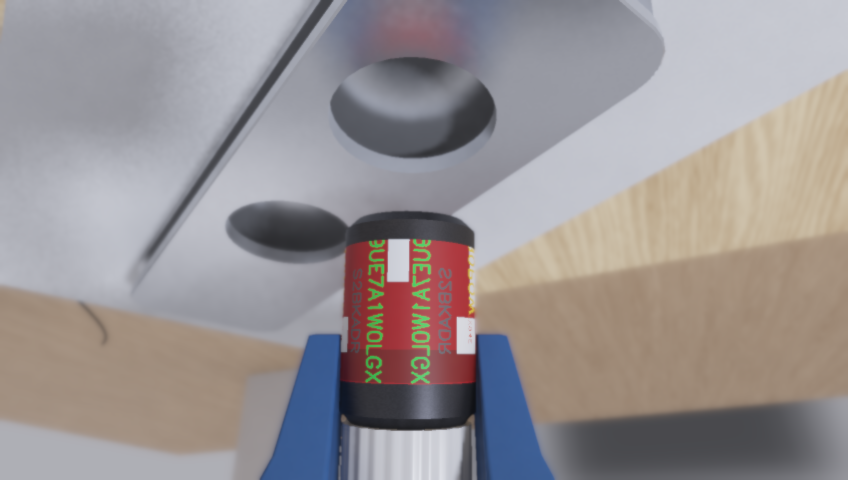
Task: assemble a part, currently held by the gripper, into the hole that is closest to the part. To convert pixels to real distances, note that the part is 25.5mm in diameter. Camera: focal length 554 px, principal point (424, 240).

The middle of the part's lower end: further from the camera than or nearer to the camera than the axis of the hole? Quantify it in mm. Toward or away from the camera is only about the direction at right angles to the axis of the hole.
Further, 12.8 mm

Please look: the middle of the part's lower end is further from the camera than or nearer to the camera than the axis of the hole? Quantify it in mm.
Further, 12.8 mm

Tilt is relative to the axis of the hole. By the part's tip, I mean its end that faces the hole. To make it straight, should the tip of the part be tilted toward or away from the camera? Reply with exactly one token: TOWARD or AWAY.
AWAY

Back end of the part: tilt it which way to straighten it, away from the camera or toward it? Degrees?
Toward the camera, 19°

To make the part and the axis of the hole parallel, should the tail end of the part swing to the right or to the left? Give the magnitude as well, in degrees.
Right, 1°

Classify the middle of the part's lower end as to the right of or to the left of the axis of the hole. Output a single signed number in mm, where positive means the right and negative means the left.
-0.3
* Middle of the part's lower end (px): (410, 223)
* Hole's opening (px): (412, 122)
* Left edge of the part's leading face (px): (356, 222)
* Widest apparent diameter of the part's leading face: 107 px
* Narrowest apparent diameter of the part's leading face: 24 px
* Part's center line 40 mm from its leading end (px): (407, 434)
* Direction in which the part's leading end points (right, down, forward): [0.01, -0.98, 0.19]
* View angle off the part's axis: 77°
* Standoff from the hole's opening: 15.0 mm
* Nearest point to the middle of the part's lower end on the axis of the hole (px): (412, 186)
